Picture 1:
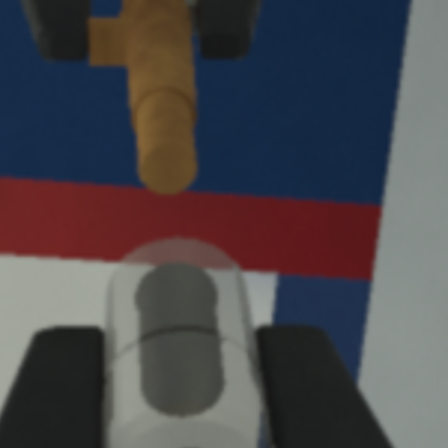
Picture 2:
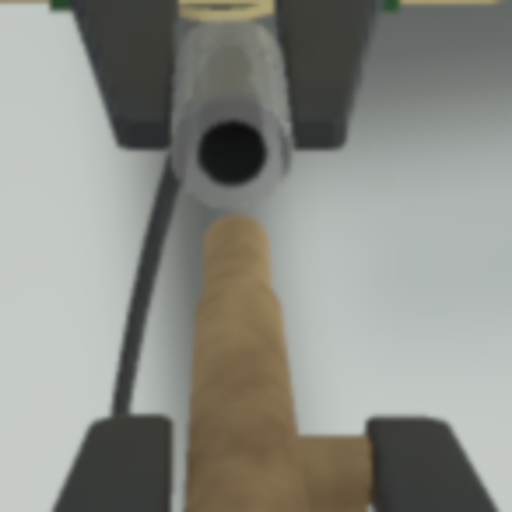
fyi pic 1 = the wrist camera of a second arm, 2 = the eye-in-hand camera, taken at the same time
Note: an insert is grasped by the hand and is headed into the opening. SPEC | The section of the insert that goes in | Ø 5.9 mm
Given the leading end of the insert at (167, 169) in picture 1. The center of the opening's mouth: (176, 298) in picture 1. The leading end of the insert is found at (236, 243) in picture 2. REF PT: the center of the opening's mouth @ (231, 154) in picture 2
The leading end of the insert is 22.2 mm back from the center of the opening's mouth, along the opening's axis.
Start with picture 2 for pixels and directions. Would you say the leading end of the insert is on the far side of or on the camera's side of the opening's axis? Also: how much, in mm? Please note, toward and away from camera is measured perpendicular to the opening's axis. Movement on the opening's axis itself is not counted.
1 mm to the camera's side

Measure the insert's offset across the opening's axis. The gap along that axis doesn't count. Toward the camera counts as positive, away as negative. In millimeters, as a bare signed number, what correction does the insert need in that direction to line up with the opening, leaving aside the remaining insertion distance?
-1
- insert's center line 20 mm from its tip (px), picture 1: (162, 90)
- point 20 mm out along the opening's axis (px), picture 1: (168, 191)
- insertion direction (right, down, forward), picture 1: [0.00, 0.61, -0.79]
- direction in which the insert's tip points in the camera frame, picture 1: [0.00, 0.61, -0.79]
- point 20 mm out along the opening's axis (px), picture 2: (235, 245)
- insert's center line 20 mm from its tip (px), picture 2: (240, 362)
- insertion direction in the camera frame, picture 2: [0.00, -0.62, 0.78]
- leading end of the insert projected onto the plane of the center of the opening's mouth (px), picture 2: (232, 142)
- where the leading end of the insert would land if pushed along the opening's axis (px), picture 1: (176, 285)
